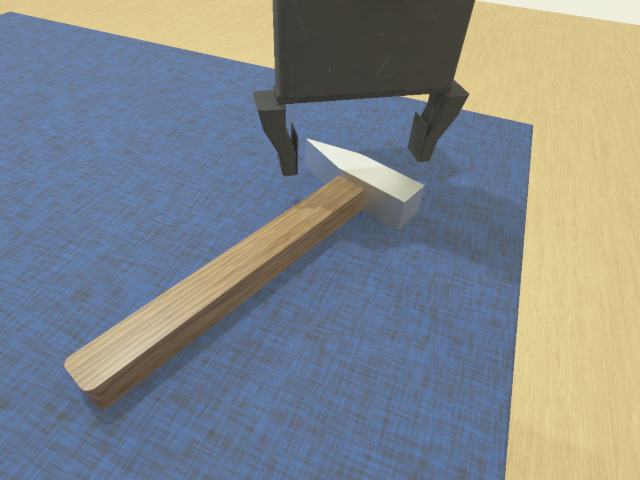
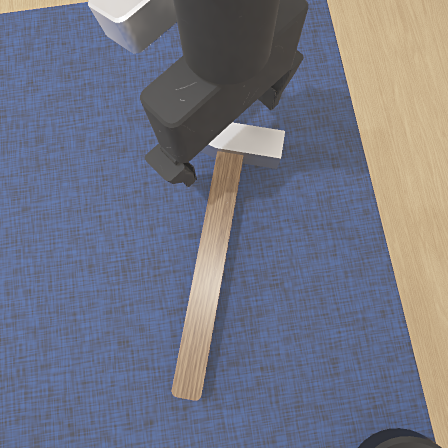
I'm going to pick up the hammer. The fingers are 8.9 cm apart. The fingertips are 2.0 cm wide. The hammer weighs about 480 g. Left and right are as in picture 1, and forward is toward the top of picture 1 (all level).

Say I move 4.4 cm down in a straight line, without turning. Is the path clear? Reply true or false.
false
